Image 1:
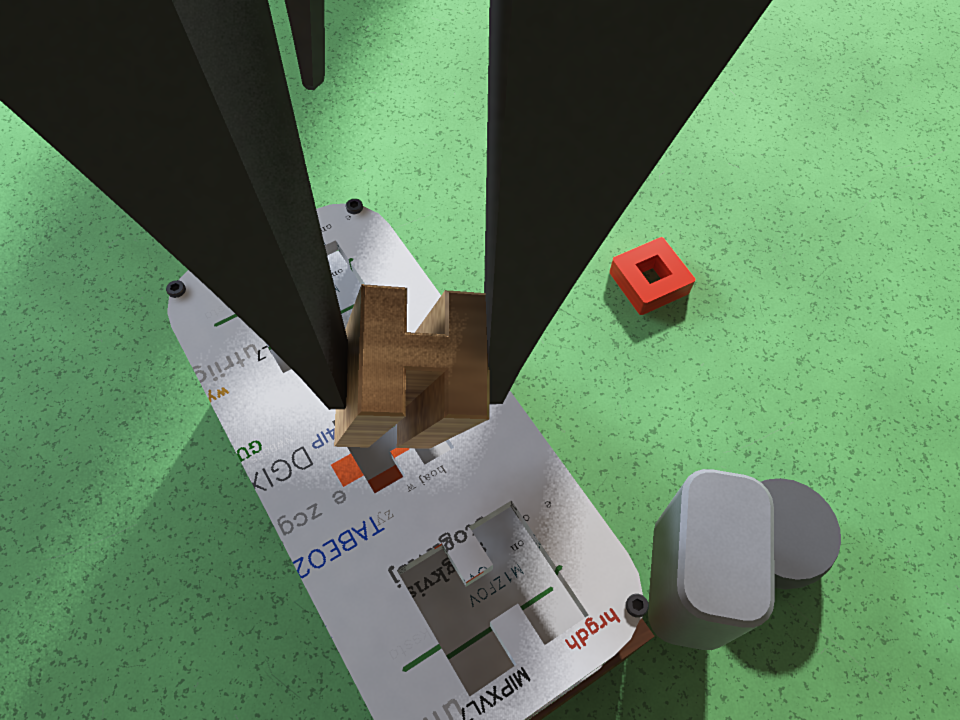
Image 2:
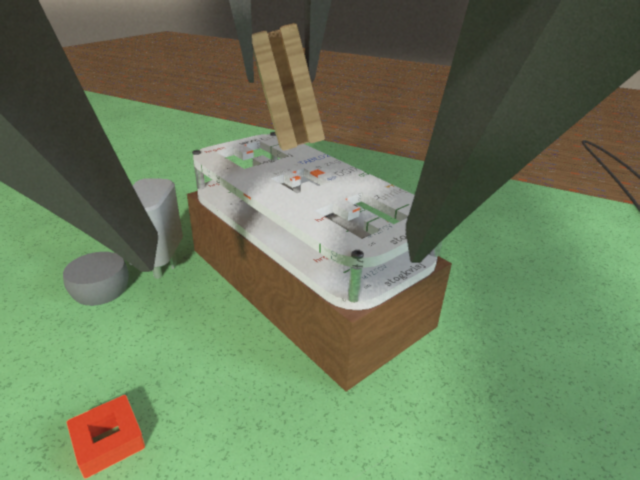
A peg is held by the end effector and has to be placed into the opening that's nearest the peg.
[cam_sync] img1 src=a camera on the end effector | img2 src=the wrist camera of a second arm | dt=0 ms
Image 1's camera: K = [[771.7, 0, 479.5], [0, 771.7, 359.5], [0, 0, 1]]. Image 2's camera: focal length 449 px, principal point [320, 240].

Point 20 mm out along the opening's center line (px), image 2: [300, 142]
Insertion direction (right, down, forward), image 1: [-0.01, 0.48, 0.88]
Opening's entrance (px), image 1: [392, 434]
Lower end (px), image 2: [301, 143]

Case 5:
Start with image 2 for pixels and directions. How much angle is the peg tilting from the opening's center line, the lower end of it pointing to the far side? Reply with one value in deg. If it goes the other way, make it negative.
-15

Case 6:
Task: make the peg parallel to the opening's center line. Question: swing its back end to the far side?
No
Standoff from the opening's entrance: 19.2 mm
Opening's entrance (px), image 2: [300, 180]
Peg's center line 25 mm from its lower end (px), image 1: [400, 380]
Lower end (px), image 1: [383, 400]

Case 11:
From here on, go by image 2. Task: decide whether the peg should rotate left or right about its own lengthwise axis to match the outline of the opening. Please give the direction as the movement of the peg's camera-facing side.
Right
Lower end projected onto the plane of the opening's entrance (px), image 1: [391, 435]
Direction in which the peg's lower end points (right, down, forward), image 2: [0.25, 0.92, 0.30]
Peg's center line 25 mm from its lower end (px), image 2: [287, 91]

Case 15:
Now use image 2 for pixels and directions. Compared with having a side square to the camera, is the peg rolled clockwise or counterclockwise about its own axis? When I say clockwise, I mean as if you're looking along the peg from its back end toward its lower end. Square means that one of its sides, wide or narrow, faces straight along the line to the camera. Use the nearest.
Counterclockwise
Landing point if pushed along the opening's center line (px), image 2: [301, 179]
